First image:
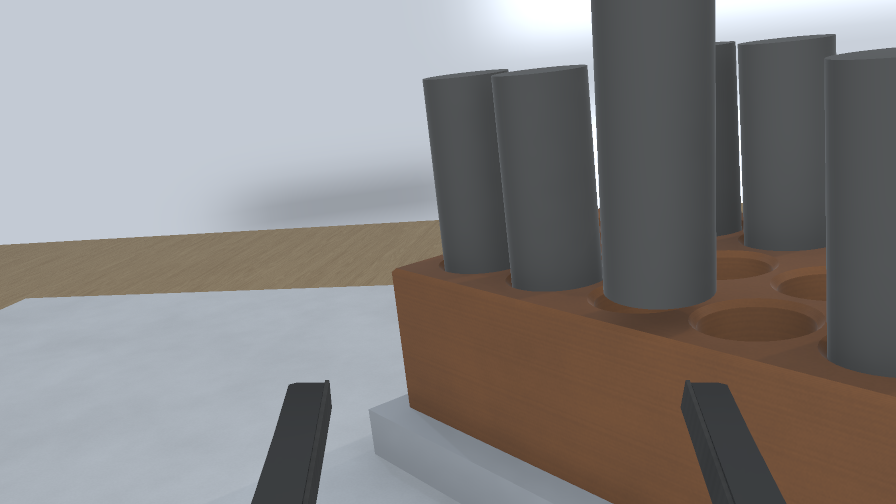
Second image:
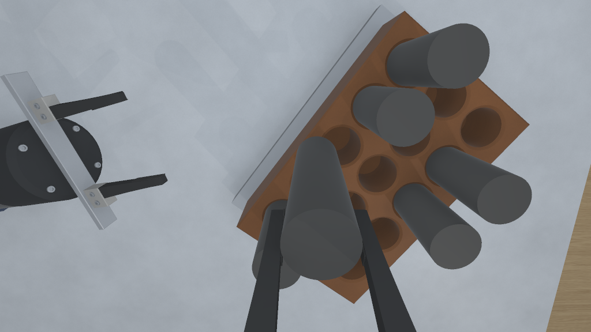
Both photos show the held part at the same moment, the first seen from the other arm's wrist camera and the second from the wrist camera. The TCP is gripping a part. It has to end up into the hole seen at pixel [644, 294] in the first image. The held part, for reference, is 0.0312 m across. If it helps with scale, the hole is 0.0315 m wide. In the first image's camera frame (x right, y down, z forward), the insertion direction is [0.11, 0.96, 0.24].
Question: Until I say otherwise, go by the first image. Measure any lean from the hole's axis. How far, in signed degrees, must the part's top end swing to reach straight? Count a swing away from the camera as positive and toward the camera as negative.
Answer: +3°

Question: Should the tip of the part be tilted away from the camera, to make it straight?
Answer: No
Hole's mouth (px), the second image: (341, 146)
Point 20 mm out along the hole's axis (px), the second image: (345, 152)
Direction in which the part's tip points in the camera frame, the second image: [0.04, -0.31, 0.95]
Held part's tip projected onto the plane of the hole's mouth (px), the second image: (316, 153)

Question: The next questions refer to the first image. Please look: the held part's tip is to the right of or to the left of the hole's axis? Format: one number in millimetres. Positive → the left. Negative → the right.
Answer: -4.2

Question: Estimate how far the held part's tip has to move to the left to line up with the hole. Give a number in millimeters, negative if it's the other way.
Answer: 4.2
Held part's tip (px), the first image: (659, 289)
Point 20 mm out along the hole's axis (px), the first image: (640, 231)
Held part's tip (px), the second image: (316, 156)
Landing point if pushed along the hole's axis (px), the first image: (660, 315)

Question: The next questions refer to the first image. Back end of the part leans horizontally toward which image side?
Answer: Right

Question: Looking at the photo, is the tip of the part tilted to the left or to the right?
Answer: To the left.
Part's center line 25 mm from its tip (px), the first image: (656, 204)

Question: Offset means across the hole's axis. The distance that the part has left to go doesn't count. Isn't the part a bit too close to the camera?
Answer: Yes

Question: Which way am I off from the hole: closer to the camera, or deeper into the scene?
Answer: Closer to the camera.
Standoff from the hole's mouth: 7.9 mm
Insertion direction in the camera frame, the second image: [0.00, -0.28, 0.96]
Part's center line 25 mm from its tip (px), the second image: (317, 166)
